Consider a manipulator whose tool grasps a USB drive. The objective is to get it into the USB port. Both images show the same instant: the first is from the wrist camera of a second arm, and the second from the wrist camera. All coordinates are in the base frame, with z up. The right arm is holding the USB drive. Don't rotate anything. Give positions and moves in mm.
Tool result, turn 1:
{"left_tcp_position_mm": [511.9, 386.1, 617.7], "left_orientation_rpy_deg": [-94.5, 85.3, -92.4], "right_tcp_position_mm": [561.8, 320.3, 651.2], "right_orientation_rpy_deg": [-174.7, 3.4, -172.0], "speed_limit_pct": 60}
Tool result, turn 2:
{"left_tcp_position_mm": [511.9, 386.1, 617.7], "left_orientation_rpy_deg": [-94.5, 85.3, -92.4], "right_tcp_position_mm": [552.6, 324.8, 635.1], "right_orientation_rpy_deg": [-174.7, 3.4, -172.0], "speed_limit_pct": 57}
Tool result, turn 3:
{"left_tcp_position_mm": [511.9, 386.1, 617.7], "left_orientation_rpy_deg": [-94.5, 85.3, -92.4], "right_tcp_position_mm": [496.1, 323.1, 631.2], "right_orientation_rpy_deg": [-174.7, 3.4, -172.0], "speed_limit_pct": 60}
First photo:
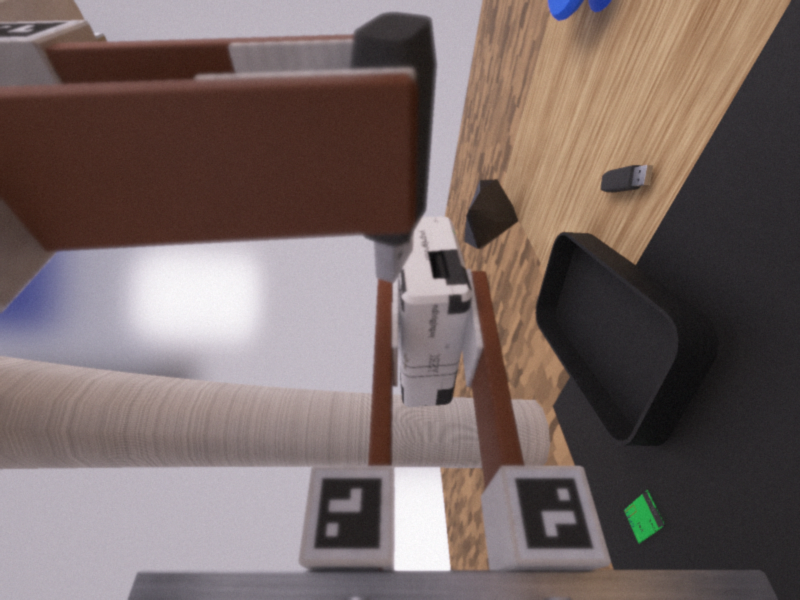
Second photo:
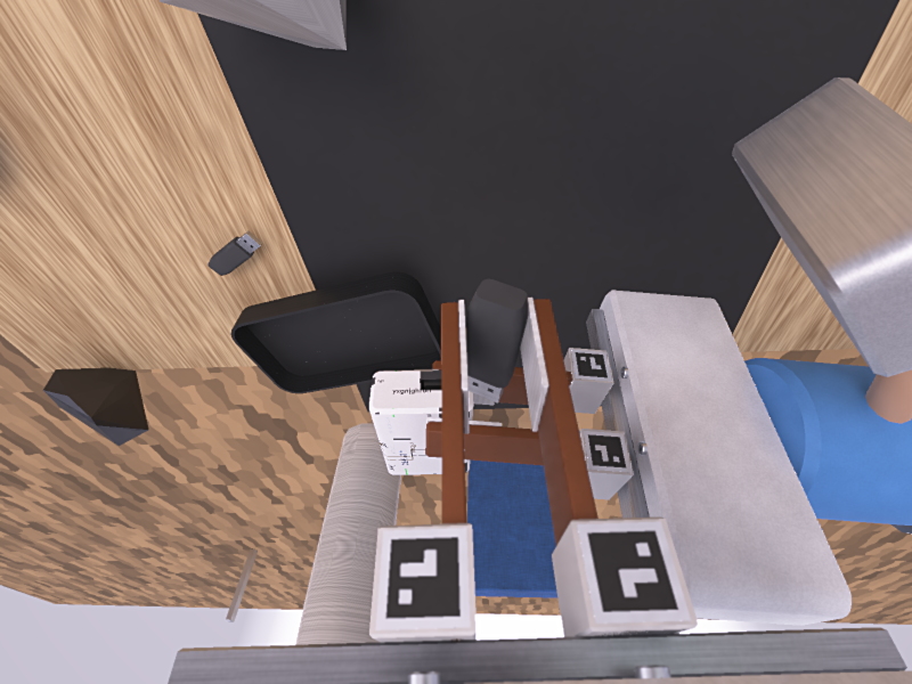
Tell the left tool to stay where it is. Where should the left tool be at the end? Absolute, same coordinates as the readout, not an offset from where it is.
[511.9, 386.1, 617.7]

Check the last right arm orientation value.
[-174.7, 3.4, -172.0]
